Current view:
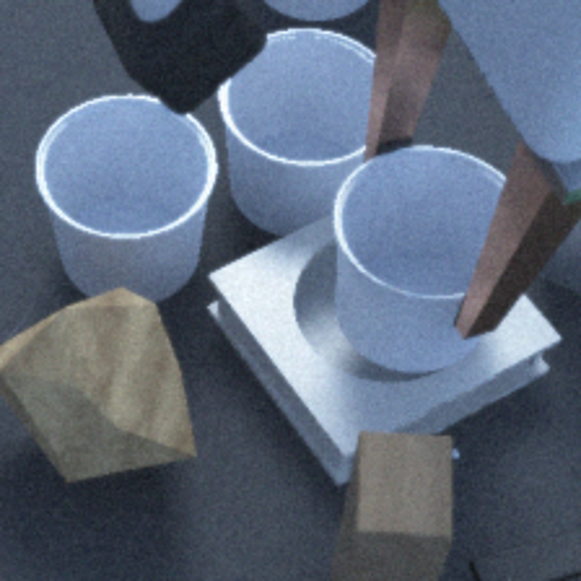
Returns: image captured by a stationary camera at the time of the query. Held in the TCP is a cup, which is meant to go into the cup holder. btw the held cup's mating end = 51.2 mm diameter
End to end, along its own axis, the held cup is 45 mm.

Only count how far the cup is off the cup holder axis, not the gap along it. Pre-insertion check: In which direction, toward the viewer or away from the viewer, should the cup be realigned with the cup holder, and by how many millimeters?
Away from the viewer, 3.0 mm
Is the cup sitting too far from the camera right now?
No
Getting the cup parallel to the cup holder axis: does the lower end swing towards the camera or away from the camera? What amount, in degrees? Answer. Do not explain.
2° away
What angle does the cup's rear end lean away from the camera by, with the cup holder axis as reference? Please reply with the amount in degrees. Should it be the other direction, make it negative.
+2
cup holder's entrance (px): [386, 303]
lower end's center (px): [410, 311]
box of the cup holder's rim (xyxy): [293, 229, 479, 381]
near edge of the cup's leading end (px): [397, 370]
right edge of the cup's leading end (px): [483, 325]
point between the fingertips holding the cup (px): [426, 247]
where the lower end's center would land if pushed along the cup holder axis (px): [409, 315]
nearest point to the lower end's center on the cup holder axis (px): [387, 299]
